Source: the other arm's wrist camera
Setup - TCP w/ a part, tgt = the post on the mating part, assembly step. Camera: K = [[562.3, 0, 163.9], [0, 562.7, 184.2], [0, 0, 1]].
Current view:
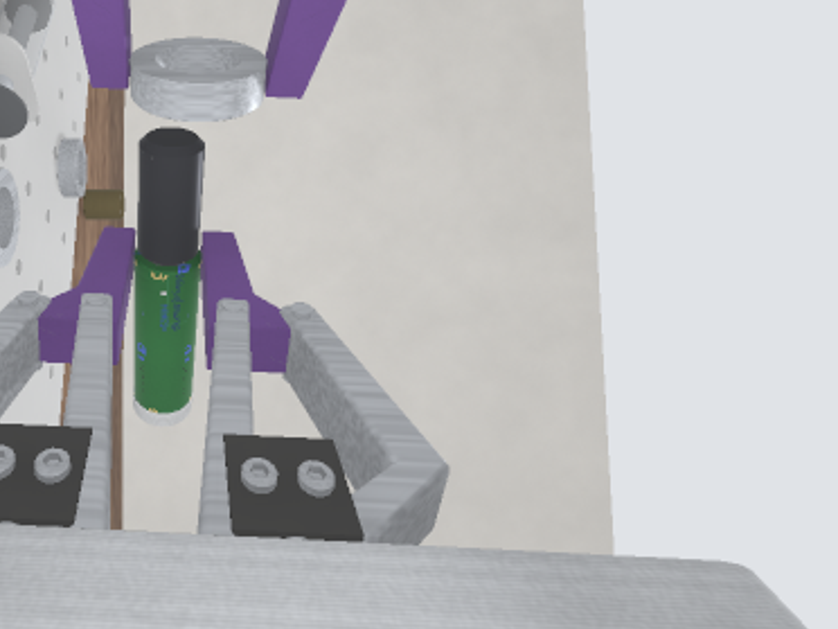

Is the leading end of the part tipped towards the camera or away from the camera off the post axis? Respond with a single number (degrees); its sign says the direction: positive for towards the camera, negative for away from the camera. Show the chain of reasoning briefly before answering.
Leading end at (196, 94)
10 mm back along its center line: (198, 56)
If it were straight, that would be at (199, 56)
The difference has a component of 0.8 px towards the camera
At about 1.02 px/mm, that's 0.8 / 1.02 = 0.8 mm
Its rear end leans asin(0.8 / 10) = 5° that way, so its leading end points away from the camera
Answer: -5
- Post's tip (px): (172, 136)
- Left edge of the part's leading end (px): (131, 93)
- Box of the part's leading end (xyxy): [131, 71, 263, 122]
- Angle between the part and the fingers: 28°
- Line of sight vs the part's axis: 68°
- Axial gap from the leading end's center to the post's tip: 10.1 mm
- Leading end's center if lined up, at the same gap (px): (173, 99)
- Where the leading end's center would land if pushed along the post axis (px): (194, 131)
